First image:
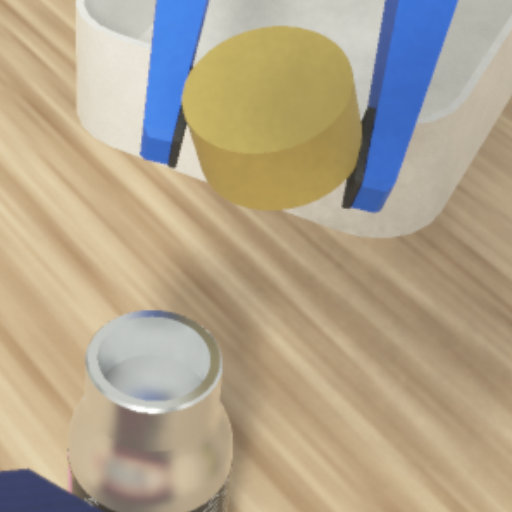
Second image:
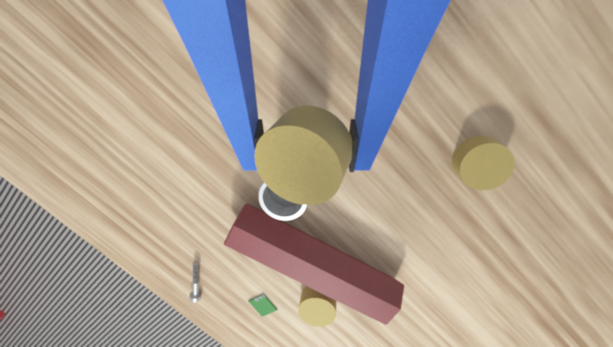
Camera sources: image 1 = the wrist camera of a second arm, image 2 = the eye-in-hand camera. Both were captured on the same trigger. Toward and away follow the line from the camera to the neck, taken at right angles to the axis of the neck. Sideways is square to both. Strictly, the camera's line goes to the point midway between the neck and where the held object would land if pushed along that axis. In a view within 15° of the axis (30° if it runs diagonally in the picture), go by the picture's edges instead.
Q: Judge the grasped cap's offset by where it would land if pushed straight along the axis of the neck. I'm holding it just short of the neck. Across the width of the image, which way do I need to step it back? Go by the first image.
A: To the left.
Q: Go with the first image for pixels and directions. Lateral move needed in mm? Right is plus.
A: -22 mm
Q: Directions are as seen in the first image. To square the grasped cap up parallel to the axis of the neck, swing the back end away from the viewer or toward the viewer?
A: Away
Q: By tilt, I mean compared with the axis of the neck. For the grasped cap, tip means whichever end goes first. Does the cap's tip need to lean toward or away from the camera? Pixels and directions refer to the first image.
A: It needs to lean toward the camera.
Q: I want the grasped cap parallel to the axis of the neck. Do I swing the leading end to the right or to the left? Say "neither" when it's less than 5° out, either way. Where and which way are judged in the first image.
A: Left
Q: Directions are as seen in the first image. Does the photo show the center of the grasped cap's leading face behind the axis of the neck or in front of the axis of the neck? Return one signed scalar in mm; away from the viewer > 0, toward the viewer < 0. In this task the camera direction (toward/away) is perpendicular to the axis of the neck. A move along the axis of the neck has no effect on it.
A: +38
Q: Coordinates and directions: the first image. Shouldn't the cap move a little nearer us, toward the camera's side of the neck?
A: Yes
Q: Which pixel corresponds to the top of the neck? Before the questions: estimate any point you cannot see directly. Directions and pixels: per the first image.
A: [153, 357]
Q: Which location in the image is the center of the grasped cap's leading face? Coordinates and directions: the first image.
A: [280, 146]
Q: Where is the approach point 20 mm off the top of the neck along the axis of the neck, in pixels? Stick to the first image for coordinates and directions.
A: [156, 287]
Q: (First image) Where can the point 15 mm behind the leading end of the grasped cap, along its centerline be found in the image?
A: [268, 98]
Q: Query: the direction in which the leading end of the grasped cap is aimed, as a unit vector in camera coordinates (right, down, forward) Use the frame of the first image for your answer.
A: [0.27, 0.62, 0.74]
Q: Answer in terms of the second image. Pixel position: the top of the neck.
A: [282, 198]
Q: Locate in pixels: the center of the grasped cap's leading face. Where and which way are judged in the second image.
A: [312, 144]
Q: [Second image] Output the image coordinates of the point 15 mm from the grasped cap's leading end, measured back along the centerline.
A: [299, 163]
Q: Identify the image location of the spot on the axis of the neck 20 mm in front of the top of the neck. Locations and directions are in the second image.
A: [274, 217]
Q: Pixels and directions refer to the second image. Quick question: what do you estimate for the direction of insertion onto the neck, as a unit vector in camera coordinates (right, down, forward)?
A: [0.12, -0.38, 0.92]
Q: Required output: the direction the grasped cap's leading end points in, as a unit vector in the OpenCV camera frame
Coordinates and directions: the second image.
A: [0.33, -0.54, 0.77]
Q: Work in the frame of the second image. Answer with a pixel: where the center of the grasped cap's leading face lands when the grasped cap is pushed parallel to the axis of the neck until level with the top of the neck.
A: [318, 128]
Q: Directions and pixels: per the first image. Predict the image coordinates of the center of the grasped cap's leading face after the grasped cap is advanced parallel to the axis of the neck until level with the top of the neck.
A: [269, 239]
